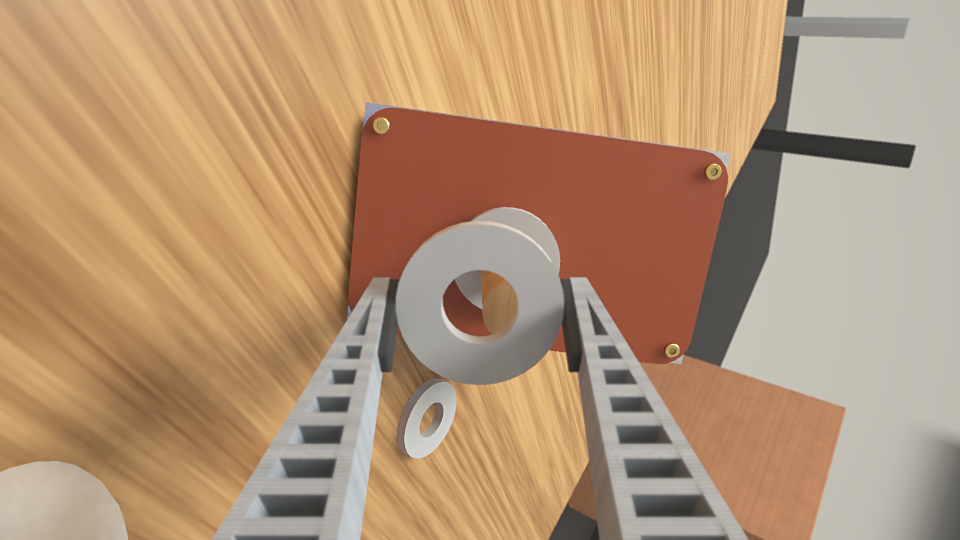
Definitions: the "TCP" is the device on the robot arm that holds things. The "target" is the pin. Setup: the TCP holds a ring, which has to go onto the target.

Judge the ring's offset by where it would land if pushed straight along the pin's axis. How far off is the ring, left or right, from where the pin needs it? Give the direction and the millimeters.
7.0 mm left
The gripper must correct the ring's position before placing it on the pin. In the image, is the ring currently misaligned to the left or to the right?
To the left
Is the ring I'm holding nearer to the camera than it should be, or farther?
It's nearer than it should be.
